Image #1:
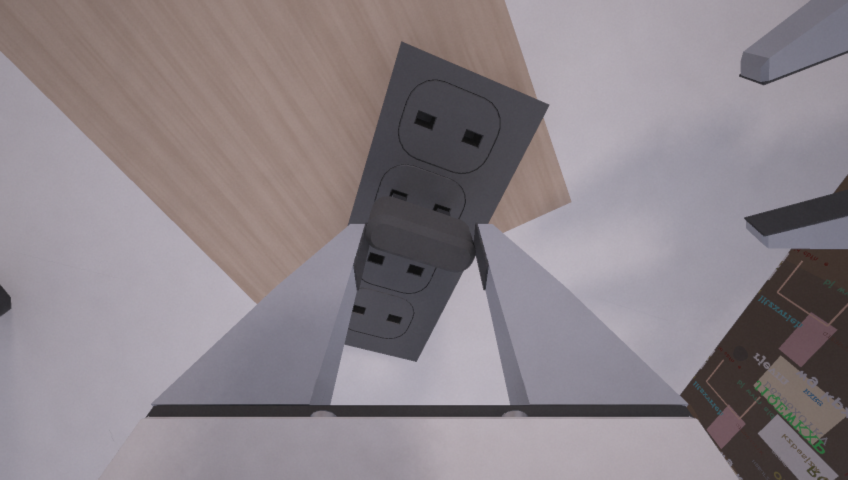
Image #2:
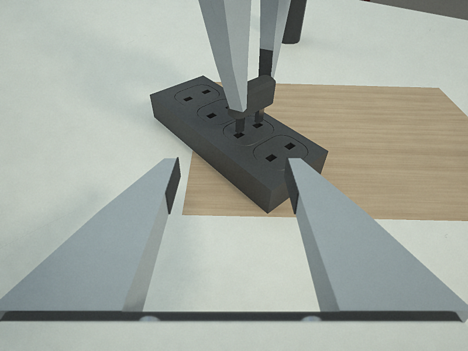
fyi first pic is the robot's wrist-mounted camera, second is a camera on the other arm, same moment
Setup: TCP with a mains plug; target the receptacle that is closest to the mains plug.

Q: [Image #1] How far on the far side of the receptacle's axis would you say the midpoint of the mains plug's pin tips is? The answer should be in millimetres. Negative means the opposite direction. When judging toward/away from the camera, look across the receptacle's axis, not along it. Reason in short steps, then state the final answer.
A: Image #1: leading end at x=420, y=206, receptacle at x=419, y=204
Image #2: leading end at x=249, y=126, receptacle at x=248, y=129
Let g be the gap along the axis, d the offset away from image #1's camera, and s the offset to the right in image #1
s ≈ 0.3 mm
In image #1 it looks 0.9 mm out along the axis: 0.4 g + 0.92 d = 0.9
In image #2 it looks 2.6 mm out along the axis: 0.81 g + 0.22 d - 0.55 s = 2.6
Solving: g = 3.6 mm, d = -0.6 mm
Final answer: -0.6

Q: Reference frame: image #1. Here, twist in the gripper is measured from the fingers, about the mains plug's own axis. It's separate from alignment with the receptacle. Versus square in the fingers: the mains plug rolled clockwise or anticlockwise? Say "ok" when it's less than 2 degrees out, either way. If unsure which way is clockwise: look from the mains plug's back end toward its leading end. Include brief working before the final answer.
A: Across its leading end, its midline runs from x=391, y=196 to x=448, y=215
Square in the fingers, that would run from x=390, y=206 to x=450, y=206
So it's rolled about 20° clockwise
Final answer: clockwise

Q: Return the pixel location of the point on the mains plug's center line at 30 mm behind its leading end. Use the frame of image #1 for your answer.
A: x=421, y=236

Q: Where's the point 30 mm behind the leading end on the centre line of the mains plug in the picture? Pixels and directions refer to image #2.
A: x=252, y=94

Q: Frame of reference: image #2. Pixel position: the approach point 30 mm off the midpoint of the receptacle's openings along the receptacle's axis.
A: x=250, y=98

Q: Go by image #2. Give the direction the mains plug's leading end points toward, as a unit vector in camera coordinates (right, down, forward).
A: [-0.03, 0.70, 0.71]

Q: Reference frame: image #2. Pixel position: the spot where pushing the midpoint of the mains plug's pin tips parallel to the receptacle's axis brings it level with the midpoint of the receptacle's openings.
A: x=249, y=130

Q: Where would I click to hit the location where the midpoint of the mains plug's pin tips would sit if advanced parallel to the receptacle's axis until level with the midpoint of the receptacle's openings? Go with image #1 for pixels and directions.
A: x=420, y=203
